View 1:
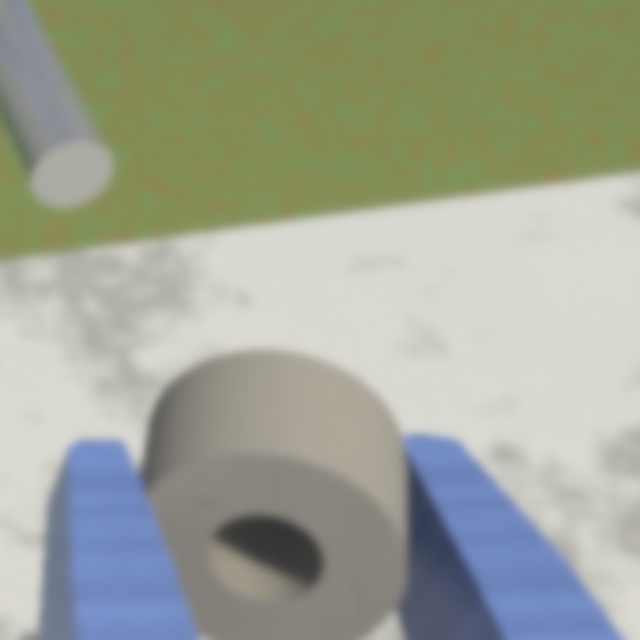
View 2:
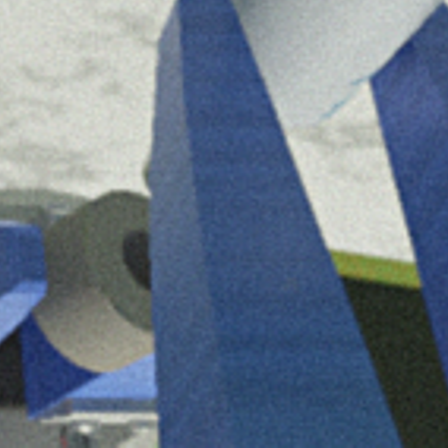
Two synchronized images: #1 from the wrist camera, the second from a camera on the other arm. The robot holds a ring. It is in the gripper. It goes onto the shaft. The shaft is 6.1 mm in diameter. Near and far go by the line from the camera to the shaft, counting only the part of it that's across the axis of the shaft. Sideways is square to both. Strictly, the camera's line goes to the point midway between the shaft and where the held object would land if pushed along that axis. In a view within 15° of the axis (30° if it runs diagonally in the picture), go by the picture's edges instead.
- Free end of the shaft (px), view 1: [72, 174]
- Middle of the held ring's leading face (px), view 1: [273, 447]
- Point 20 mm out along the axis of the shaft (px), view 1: [168, 366]
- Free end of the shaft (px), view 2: [177, 177]
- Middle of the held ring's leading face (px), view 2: [148, 261]
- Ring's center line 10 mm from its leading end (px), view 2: [86, 295]
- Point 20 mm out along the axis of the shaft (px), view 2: [122, 246]
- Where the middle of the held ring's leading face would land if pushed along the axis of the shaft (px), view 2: [226, 171]
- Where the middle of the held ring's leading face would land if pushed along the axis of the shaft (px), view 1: [128, 177]
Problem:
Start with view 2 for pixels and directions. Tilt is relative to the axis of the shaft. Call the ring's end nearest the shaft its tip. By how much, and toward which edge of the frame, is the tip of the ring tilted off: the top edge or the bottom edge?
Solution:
5° toward the top edge
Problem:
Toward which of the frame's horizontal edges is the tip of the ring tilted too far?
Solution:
Toward the top edge
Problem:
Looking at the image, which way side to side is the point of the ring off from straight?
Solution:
Right
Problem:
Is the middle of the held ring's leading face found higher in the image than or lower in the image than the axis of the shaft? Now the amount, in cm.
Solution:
0.06 cm higher
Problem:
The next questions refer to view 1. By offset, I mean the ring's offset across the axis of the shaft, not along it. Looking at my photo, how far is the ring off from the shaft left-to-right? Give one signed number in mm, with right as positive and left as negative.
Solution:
+3.5 mm
